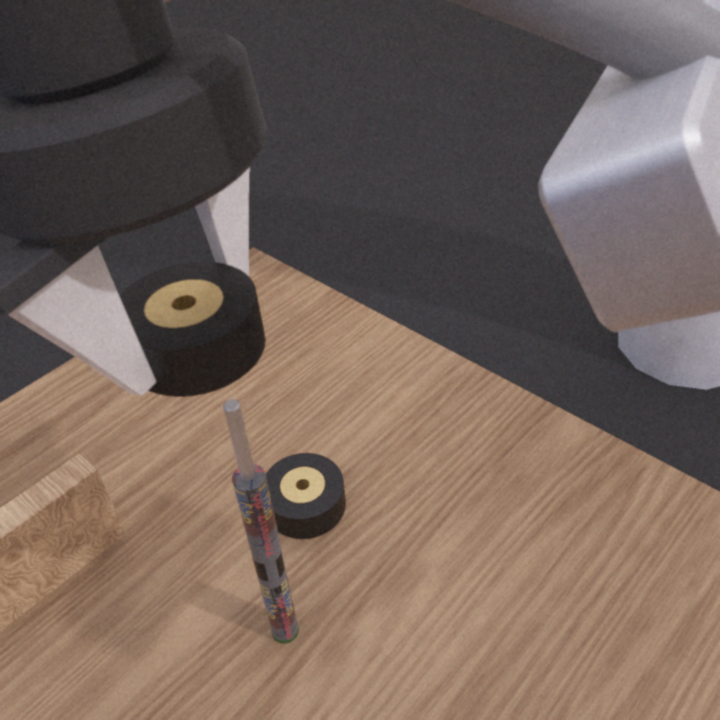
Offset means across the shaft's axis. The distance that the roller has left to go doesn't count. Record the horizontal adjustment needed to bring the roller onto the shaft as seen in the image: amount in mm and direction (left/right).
6 mm right
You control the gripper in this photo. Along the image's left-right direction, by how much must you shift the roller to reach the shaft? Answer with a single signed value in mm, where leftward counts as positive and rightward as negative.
-6 mm
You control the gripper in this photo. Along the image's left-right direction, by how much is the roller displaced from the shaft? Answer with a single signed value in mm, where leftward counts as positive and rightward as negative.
+6 mm
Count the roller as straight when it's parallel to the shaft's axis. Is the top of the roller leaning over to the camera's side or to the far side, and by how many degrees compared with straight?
To the far side, 2 degrees.
